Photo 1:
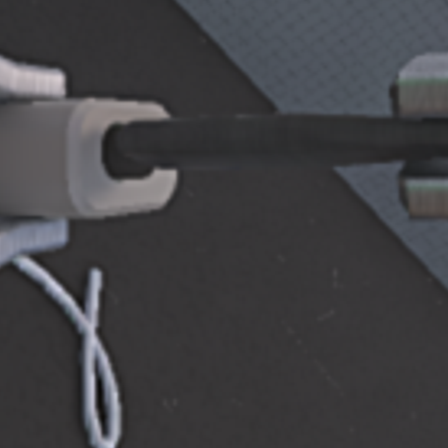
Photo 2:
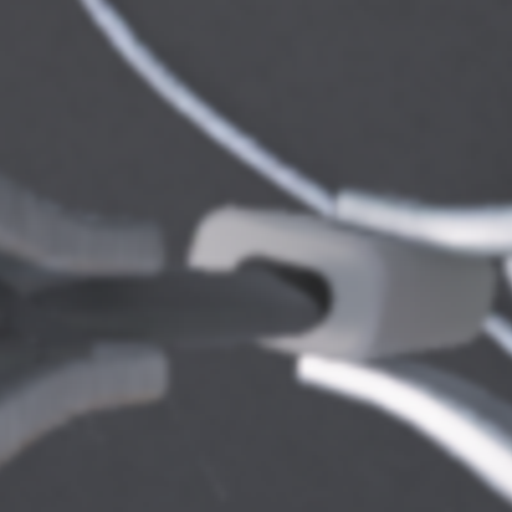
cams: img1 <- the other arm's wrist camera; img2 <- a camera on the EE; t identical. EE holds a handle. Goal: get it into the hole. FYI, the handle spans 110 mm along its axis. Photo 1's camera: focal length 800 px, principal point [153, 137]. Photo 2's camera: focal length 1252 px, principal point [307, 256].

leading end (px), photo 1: [129, 145]
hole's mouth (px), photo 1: [131, 151]
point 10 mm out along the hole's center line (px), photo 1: [174, 150]
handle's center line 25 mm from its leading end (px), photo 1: [247, 143]
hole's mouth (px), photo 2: [279, 292]
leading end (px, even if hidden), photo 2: [288, 301]
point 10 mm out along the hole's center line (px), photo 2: [254, 292]
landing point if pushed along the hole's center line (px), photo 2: [291, 301]
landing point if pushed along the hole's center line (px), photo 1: [123, 145]

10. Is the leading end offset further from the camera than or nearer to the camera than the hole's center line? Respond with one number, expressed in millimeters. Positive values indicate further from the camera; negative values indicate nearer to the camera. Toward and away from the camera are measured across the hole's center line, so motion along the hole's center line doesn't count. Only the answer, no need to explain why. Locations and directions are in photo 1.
-2.6

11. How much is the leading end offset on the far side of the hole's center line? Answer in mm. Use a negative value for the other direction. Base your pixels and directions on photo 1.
-2.6

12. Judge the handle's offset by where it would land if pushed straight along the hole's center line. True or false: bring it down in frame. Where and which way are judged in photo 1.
True

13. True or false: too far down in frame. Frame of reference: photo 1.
False

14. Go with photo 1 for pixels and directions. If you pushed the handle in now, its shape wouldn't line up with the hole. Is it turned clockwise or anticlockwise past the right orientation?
It's turned clockwise past it.

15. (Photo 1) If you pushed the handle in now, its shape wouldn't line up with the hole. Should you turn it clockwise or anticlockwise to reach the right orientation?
Turn it anticlockwise.

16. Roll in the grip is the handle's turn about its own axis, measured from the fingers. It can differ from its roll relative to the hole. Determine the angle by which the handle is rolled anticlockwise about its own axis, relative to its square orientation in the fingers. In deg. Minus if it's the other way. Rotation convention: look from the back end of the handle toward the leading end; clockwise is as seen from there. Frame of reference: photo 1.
-31

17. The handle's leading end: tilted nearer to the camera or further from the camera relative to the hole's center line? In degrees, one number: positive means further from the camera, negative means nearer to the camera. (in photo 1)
0
